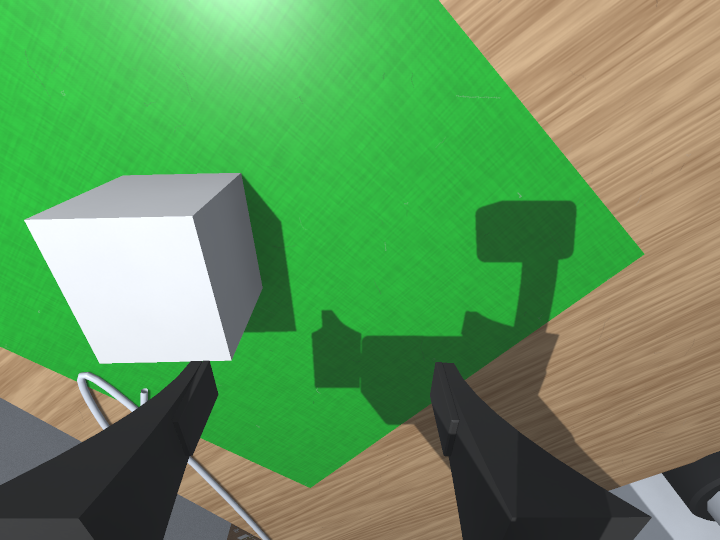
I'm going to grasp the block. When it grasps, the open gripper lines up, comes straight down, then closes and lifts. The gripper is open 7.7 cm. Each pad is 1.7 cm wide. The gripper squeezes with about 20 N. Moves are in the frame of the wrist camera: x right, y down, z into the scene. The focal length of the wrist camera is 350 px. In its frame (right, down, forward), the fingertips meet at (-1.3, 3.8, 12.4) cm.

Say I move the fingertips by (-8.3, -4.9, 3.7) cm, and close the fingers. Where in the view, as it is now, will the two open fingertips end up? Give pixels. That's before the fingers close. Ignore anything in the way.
(65, 245) and (234, 247)

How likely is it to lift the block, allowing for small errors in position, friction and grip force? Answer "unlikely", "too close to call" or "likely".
likely

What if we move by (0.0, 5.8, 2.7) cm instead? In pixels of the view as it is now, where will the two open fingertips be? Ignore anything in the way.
(240, 493) and (419, 493)

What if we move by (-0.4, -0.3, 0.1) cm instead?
(204, 366) and (419, 367)

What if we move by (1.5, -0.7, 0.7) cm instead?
(262, 351) and (468, 352)

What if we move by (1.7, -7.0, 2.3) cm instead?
(278, 193) and (461, 196)
